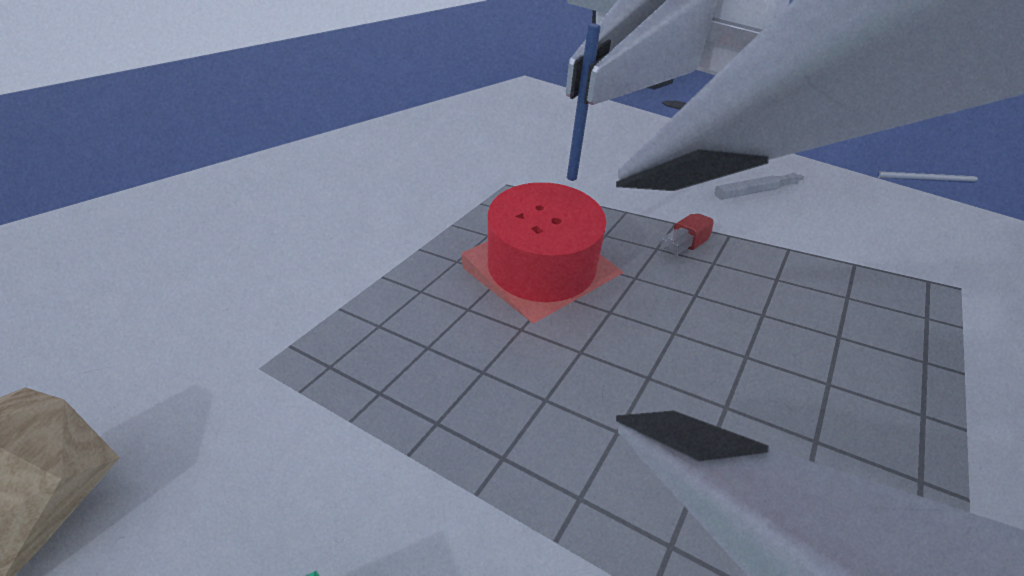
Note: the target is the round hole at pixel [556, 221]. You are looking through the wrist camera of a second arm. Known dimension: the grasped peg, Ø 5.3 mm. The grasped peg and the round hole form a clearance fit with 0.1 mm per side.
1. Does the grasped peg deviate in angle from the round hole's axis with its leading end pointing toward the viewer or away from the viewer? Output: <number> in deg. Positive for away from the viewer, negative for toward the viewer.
-5

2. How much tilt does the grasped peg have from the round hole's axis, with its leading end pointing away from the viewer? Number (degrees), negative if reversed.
-5

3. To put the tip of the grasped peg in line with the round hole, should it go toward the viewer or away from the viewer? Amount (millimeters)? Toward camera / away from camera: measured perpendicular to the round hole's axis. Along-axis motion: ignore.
7.3 mm toward

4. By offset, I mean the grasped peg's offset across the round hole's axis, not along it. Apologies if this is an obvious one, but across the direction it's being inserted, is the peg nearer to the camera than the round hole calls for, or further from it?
further
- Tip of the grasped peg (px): (571, 178)
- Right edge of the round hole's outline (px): (561, 221)
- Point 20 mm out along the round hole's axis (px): (560, 188)
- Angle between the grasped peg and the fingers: 84°
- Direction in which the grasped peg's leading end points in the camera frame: [-0.06, 0.76, 0.65]
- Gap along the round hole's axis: 21.7 mm
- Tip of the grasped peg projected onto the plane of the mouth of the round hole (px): (566, 213)
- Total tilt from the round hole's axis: 5°
